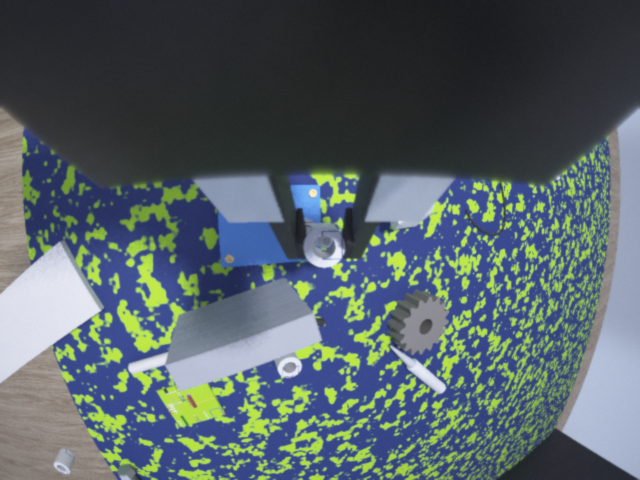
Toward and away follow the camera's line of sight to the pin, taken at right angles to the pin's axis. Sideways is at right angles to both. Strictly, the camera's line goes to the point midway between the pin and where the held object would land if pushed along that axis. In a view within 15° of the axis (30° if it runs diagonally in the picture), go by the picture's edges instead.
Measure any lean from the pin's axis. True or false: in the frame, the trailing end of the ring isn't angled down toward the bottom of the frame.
False

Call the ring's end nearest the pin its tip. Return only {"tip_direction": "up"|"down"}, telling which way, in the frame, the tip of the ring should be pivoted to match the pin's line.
{"tip_direction": "down"}

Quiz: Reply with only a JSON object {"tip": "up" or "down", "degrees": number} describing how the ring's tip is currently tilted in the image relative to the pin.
{"tip": "up", "degrees": 8}

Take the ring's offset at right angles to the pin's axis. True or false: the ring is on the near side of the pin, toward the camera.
True

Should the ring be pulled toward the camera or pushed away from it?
pushed

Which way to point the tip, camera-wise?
Toward the camera.

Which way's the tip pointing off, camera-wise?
Away from the camera.
